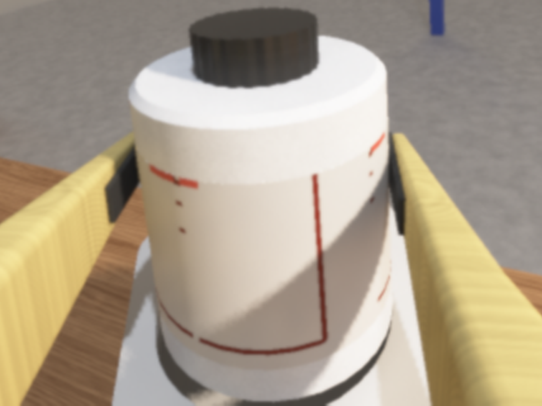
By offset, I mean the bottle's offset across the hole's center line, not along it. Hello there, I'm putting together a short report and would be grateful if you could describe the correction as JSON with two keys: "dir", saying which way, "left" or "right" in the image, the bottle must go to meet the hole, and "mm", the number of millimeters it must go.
{"dir": "left", "mm": 1}
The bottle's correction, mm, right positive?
-1 mm
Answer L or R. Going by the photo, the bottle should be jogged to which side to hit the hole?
L
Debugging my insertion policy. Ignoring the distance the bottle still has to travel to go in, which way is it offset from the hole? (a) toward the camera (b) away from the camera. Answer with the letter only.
a
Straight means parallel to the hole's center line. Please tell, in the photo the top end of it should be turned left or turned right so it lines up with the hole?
left
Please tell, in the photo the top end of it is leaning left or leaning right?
right
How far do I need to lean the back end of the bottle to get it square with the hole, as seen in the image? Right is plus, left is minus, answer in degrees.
-2.1°
